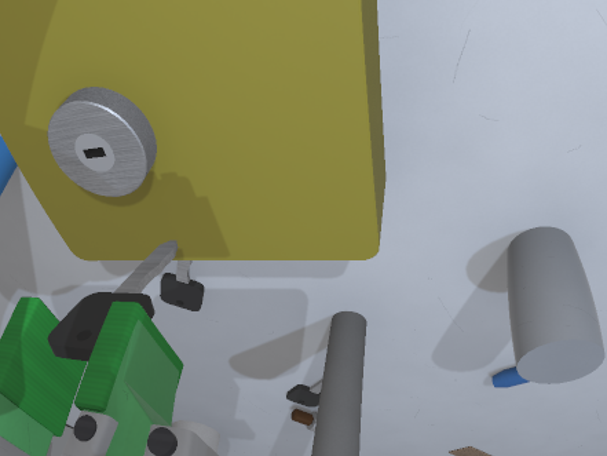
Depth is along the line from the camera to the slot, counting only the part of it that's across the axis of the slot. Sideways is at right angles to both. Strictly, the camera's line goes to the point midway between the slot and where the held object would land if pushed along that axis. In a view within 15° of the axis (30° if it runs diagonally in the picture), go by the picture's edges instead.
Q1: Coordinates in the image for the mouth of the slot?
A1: (94, 152)

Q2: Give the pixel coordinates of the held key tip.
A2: (174, 243)

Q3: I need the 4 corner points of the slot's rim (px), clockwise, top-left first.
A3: (82, 149), (102, 146), (106, 156), (86, 158)

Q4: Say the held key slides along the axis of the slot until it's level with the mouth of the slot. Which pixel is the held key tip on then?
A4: (176, 238)

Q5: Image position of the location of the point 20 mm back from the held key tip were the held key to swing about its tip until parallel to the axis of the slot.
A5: (150, 301)

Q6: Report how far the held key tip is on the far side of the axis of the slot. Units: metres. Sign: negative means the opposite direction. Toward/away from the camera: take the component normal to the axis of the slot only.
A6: 0.0123

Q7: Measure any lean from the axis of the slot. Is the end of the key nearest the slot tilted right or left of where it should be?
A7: right

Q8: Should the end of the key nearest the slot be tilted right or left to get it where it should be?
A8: left

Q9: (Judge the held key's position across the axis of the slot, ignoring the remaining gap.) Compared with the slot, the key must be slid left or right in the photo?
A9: Left

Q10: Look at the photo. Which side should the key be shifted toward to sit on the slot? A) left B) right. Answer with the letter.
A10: A

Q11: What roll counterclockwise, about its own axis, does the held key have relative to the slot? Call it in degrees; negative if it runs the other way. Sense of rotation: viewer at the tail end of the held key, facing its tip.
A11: 0.0

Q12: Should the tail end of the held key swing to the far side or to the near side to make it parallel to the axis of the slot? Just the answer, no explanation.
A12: far side
